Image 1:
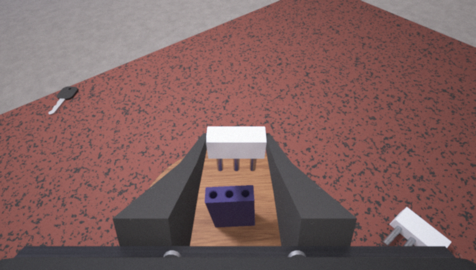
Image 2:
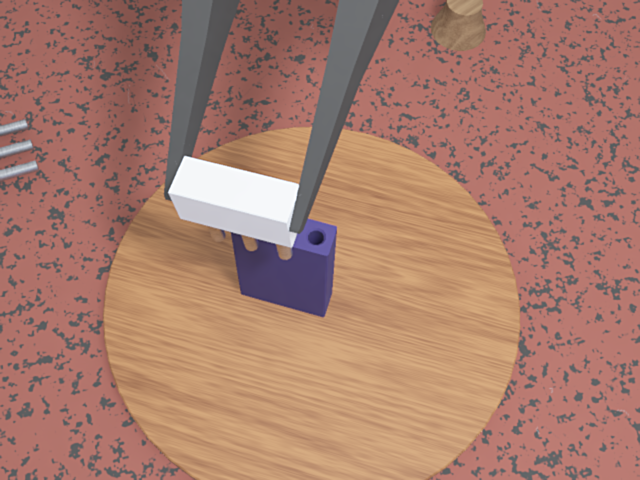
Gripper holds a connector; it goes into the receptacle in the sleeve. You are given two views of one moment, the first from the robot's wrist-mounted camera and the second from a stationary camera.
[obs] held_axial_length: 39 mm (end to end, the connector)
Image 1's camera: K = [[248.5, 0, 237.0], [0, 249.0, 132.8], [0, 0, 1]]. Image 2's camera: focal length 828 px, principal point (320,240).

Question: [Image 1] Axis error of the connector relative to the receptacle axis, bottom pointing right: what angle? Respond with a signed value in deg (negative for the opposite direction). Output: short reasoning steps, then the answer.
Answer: Bottom at (236,168)
30 mm back along its center line: (236,142)
If it were straight, that would be at (233,145)
The difference has a component of 3.3 px right
At about 1.54 px/mm, that's 3.3 / 1.54 = 2.1 mm
Its top leans asin(2.1 / 30) = 4° that way, so its bottom points left
Answer: -4
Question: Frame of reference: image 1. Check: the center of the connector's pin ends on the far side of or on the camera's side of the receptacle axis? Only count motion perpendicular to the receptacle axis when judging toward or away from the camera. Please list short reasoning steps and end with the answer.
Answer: Image 1: bottom at (236,168), receptacle at (229,193)
Image 2: bottom at (251,244), receptacle at (283,228)
Let g be the gap along the axis, d the offset away from image 1's camera, and s the offset to the right in image 1
s ≈ 8.3 mm
In image 1 it looks 16.6 mm out along the axis: 0.42 g + 0.9 d - 0.05 s = 16.6
In image 2 it looks -5.1 mm out along the axis: 0.48 g - 0.86 d + 0.18 s = -5.1
Solving: g = 11.0 mm, d = 13.8 mm
Answer: far side
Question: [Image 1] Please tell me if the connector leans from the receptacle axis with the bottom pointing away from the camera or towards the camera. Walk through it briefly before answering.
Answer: If it were straight, the connector would be seen about 30° from end-on
It's seen about 33° from end-on
Its top leans 33 - 30 = 3° away from the camera, so its bottom points towards the camera
Answer: towards
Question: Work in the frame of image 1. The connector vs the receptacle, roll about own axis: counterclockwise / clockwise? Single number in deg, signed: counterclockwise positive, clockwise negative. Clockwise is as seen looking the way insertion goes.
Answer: -1
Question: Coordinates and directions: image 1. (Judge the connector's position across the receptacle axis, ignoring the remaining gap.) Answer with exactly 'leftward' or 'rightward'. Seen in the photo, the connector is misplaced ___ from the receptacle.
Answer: rightward
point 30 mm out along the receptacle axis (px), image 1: (225,174)
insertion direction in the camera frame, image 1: [0.06, 0.62, 0.79]
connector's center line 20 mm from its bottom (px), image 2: (243,217)
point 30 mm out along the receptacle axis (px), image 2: (281,183)
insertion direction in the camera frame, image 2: [-0.02, 0.47, 0.88]
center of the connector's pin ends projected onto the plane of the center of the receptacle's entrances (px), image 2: (253,258)
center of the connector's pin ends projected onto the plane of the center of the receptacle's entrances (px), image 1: (237,175)
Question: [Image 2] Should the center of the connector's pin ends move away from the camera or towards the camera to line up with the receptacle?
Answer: away
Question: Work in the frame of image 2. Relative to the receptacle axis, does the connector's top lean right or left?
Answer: left
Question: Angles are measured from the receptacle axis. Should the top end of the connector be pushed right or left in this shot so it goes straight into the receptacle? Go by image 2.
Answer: Right.
